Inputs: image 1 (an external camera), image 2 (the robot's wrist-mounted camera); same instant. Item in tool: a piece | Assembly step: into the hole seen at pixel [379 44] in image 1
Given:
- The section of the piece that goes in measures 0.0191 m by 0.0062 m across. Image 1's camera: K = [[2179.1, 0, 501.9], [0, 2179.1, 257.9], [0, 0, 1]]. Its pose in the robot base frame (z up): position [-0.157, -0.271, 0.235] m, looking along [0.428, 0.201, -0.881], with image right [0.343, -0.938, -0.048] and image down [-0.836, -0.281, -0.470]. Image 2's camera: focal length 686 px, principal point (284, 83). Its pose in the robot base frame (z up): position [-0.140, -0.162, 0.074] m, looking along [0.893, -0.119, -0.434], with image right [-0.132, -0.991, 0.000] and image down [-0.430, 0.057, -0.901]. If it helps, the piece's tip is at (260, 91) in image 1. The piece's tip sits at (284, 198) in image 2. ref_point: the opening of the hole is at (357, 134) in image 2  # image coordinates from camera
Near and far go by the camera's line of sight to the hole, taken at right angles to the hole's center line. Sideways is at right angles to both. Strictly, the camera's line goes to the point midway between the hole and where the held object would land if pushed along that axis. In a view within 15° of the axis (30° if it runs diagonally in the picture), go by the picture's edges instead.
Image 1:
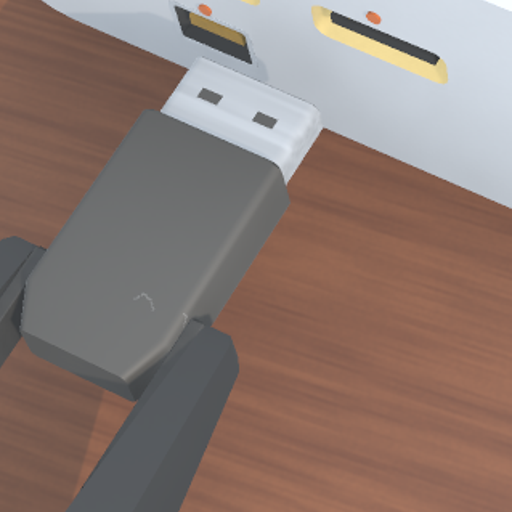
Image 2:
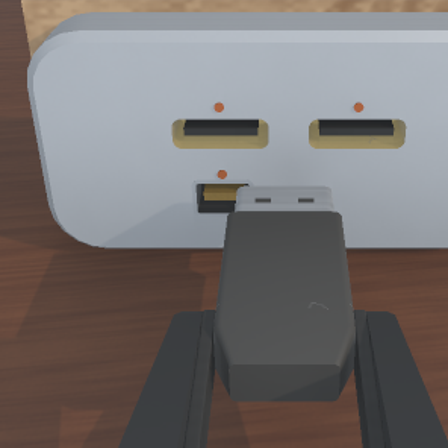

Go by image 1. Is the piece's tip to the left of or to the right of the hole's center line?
left

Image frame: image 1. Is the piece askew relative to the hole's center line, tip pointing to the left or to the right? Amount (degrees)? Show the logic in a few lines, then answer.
Tip at (260, 91)
30 mm back along its center line: (140, 271)
If it were straight, that would be at (140, 271)
The difference has a component of 0.0 px to the right
At about 7.95 px/mm, that's 0.0 / 7.95 = 0.0 mm
Its rear end leans asin(0.0 / 30) = 0° that way
=> 0°

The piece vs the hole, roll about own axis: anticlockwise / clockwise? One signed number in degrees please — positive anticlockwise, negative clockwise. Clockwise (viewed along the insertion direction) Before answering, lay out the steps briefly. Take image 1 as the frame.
Across its tip, its midline runs from (199, 65) to (322, 118)
Matched to the hole, that would run from (199, 65) to (322, 118)
So it's rolled about 0°
=> 0

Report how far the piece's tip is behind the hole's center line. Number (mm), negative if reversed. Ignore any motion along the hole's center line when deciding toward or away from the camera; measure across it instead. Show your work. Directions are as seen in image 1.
Image 1: tip at (260, 91), hole at (379, 44)
Image 2: tip at (284, 198), hole at (357, 134)
Let g be the gap along the axis, d the offset away from image 1's camera, and s the offset to the right in image 1
s ≈ -9.5 mm
In image 1 it looks 13.8 mm out along the axis: 0.89 g + 0.45 d + 0.01 s = 13.8
In image 2 it looks -16.7 mm across the axis (right is positive): -0.58 d + 0.81 s = -16.7
Solving: g = 7.8 mm, d = 15.5 mm
=> 15.5
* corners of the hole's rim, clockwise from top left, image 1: (309, 1), (445, 57), (449, 87), (315, 31)
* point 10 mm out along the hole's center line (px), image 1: (340, 104)
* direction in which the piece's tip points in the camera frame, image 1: [0.46, -0.79, 0.40]
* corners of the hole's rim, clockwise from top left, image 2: (309, 119), (406, 119), (404, 148), (308, 148)
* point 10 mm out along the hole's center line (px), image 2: (362, 160)
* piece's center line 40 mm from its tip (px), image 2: (284, 356)
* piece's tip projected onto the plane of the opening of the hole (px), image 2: (284, 176)
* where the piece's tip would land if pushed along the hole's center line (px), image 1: (290, 47)

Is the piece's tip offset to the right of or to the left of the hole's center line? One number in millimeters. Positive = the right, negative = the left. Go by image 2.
-15.8

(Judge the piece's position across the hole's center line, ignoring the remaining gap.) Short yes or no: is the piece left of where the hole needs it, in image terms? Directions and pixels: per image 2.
Yes

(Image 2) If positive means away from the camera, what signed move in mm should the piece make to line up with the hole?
-8.8 mm

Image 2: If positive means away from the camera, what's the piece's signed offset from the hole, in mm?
+8.8 mm
